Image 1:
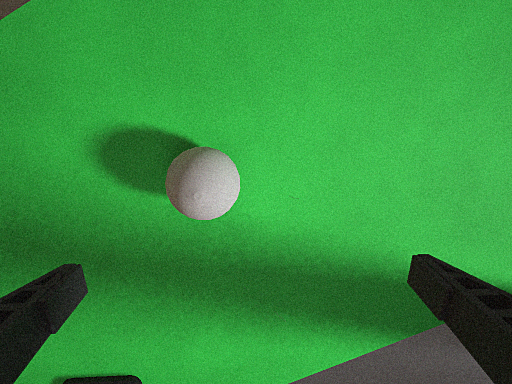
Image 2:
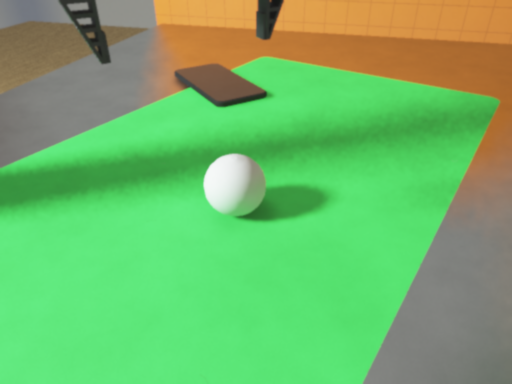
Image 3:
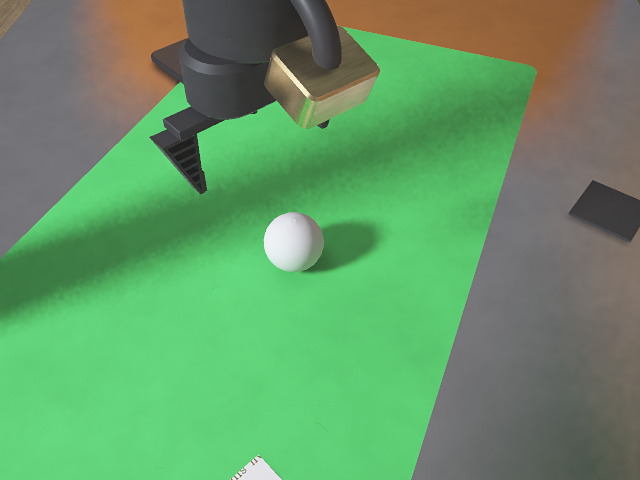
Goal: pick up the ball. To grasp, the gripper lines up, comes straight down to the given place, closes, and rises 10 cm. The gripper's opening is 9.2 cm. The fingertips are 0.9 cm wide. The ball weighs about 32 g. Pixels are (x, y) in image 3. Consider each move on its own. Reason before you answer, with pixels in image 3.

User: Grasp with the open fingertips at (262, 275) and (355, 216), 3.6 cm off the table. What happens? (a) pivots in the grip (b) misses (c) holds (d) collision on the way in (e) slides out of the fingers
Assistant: Way in: clear.
The fingers overlap it by 0.4 cm from their tips.
They meet a corner or a slope.
That's too steep for friction to hold.
Answer: e

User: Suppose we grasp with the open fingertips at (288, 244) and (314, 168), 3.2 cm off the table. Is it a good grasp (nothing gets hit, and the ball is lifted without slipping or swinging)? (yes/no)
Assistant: Way in: a finger hits the ball at (287, 235).
Answer: no

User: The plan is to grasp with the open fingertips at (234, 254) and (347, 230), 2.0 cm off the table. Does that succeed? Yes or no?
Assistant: Way in: clear.
The fingers overlap it by 2.7 cm from their tips.
Width at the pads: 4.6 cm
Once gripped, the pads press on it head-on.
Weight: about 32 g
Center of mass: (293, 242), 0.4 cm horizontally from the middle of where it's gripped
The pads can hold that.
Answer: Yes

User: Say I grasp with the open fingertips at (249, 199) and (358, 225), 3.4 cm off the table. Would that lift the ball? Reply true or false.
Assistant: Way in: clear.
The fingers overlap it by 0.3 cm from their tips.
They meet a corner or a slope.
That's too steep for friction to hold.
Answer: false
